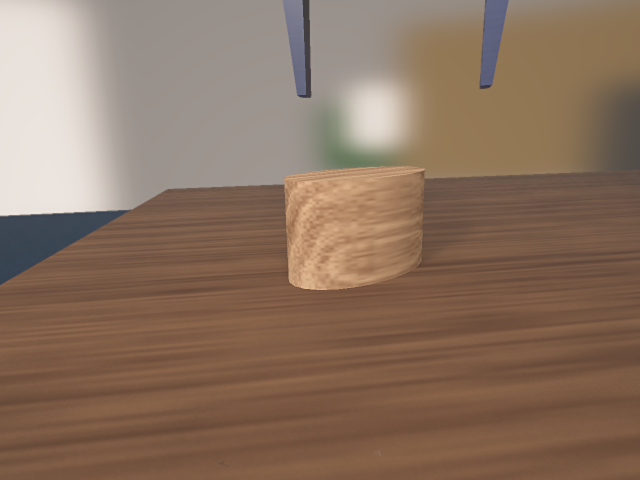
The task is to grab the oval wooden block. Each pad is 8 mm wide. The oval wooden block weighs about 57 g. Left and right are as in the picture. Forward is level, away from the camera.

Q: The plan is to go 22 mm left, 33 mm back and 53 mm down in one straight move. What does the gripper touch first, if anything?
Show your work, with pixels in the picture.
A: Path of the gripper's tip: [389, 93] to [347, 221]
Height above the table: 75 mm to 22 mm
Nothing is in the way.
Answer: Nothing
